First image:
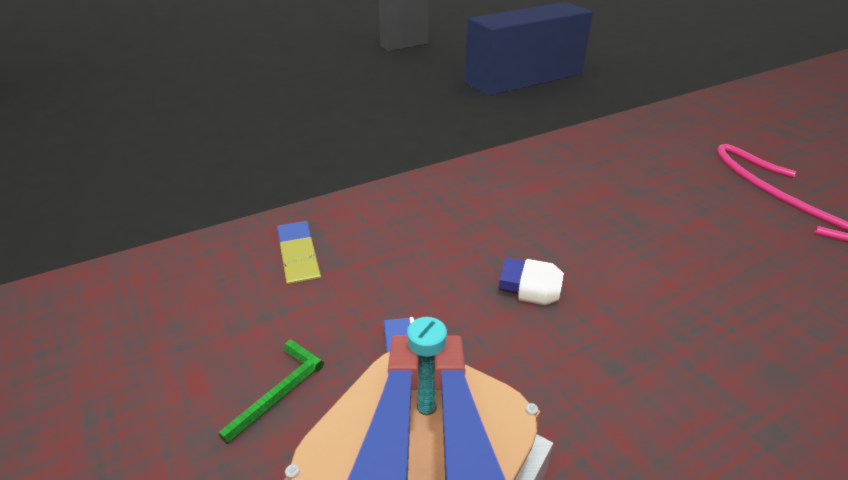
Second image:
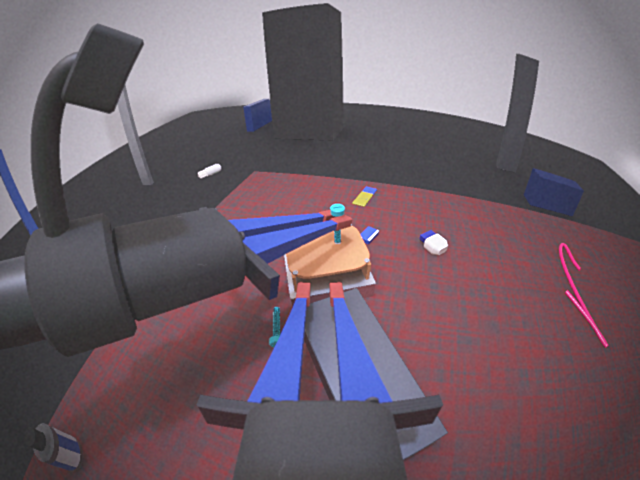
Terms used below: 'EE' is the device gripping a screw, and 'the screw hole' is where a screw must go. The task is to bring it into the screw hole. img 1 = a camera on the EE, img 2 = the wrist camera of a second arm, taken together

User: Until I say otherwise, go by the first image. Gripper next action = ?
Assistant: It's lined up and straight, so slide it straight in.
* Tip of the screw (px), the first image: (426,406)
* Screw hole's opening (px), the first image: (426,406)
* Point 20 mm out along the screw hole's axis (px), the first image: (427,365)
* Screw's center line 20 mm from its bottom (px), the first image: (426,365)
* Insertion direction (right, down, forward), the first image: [0.00, 0.80, 0.60]
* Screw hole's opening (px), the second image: (337,241)
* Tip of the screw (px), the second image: (337,241)
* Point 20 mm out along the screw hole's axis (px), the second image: (337,223)
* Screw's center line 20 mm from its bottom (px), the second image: (337,223)
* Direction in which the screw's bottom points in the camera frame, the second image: [0.04, 0.77, 0.64]
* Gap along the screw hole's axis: 0.0002 m
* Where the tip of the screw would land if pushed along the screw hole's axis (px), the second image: (337,241)
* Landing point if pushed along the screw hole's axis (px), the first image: (426,406)
